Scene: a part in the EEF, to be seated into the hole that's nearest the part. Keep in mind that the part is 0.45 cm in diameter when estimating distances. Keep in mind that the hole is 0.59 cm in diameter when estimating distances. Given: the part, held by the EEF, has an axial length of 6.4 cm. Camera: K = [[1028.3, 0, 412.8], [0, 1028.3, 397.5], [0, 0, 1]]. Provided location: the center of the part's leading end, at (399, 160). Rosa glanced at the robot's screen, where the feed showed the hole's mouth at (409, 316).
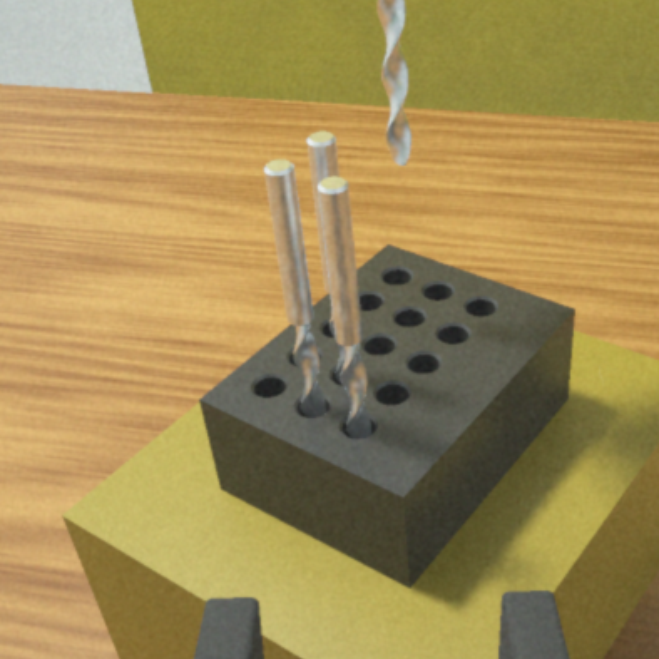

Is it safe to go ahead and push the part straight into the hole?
Yes. It's lined up and straight, so slide it straight in.
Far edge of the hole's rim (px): (409, 307)
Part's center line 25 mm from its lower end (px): (391, 19)
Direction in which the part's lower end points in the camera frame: [0.04, 0.75, 0.66]
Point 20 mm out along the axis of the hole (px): (404, 230)
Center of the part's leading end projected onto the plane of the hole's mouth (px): (408, 315)
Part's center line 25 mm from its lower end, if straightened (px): (391, 19)
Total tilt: 0°
